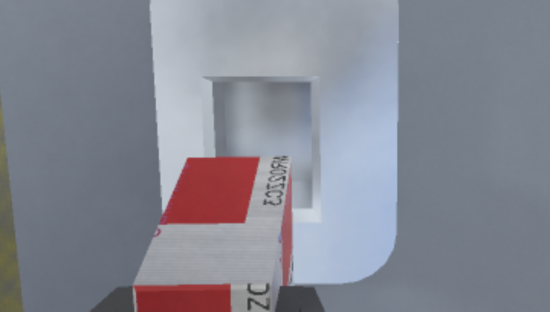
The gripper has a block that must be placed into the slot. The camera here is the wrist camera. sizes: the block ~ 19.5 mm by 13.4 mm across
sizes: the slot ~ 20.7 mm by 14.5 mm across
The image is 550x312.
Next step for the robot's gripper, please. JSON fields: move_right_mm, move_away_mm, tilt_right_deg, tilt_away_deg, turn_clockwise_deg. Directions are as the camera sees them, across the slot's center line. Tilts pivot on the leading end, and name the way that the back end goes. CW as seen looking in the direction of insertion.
{"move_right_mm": -0.1, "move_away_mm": -4.2, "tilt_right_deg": -1, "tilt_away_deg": 0, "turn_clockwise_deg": 0}
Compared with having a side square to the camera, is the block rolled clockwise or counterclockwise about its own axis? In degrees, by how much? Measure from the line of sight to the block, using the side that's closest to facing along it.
Counterclockwise, 14 deg
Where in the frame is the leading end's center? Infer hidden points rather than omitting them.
(242, 223)
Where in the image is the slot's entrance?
(262, 150)
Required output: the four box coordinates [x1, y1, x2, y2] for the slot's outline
[210, 85, 312, 214]
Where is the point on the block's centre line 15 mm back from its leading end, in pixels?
(224, 298)
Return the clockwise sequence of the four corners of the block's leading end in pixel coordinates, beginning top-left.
(188, 156), (291, 154), (294, 287), (195, 288)
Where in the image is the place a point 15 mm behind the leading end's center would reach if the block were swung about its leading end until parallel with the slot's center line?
(220, 298)
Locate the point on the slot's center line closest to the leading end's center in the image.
(249, 195)
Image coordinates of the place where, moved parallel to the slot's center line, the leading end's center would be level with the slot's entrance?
(255, 176)
